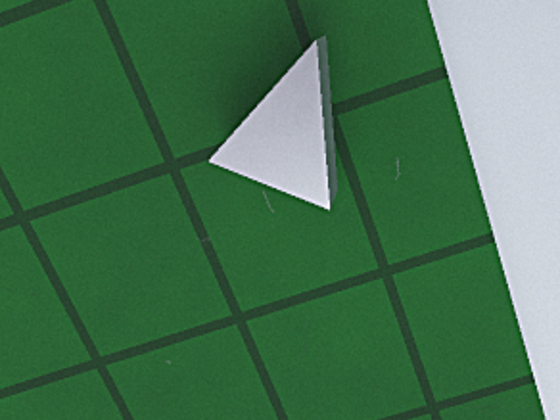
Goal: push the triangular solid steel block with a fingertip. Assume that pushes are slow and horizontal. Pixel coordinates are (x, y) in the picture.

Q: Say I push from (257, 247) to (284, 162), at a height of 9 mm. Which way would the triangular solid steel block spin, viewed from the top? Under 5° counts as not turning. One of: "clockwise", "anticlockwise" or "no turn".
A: no turn
